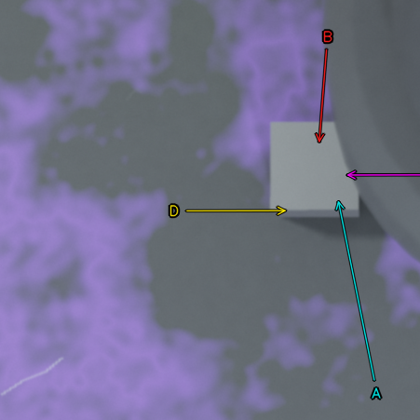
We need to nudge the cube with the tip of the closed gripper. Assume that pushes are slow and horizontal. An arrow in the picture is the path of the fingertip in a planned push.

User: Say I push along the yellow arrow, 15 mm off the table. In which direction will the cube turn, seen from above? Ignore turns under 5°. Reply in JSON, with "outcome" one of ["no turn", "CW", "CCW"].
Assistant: {"outcome": "CCW"}

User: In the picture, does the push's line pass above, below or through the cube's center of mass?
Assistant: Below it

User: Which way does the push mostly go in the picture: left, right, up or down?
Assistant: right

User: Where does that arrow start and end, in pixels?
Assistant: From [186, 210] to [285, 210]
